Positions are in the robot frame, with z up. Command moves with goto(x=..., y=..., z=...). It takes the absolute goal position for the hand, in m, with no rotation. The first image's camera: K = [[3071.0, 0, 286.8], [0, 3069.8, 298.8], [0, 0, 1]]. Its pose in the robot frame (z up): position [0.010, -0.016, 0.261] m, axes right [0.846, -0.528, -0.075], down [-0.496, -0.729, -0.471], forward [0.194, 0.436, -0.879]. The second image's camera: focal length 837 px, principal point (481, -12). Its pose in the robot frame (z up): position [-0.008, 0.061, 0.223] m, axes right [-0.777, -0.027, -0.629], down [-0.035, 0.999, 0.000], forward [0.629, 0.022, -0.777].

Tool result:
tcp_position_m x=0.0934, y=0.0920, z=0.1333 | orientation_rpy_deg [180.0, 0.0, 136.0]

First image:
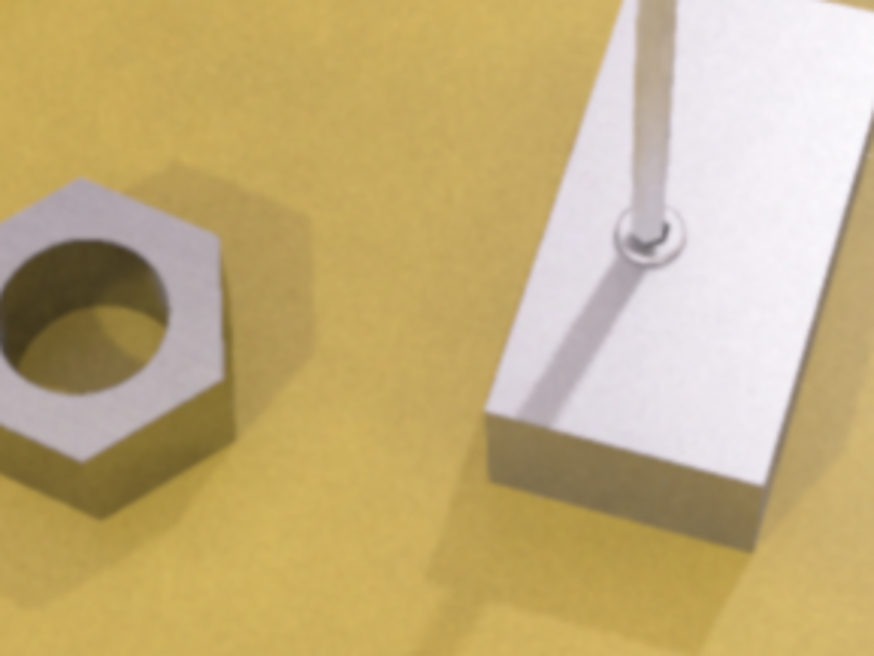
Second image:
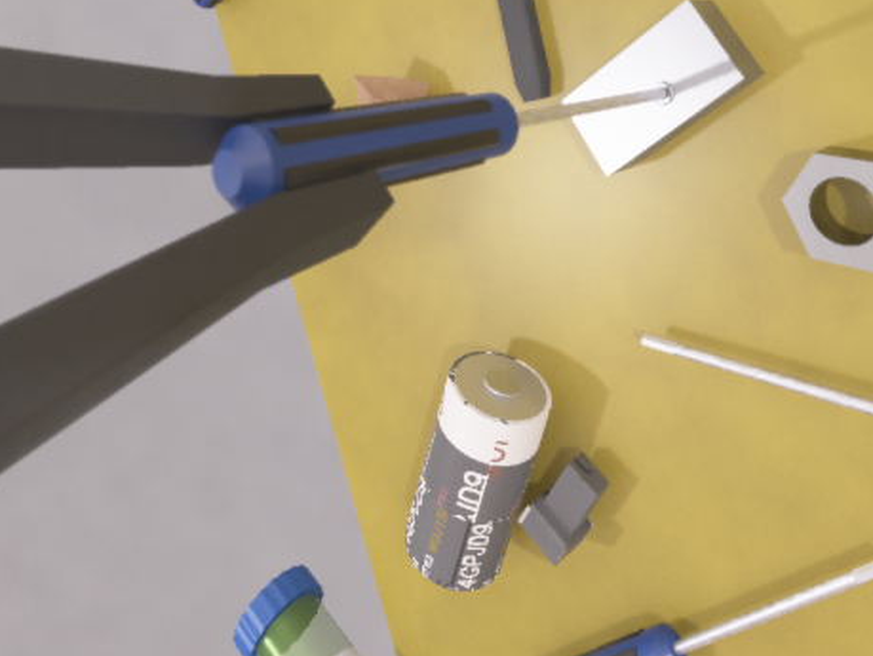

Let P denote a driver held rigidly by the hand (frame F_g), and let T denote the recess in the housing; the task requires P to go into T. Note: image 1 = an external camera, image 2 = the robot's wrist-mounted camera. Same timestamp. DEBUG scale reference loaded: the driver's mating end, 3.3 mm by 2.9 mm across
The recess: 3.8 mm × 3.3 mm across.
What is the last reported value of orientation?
[180.0, 0.0, 136.0]
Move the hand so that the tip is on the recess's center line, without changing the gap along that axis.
goto(x=0.0939, y=0.0922, z=0.1333)
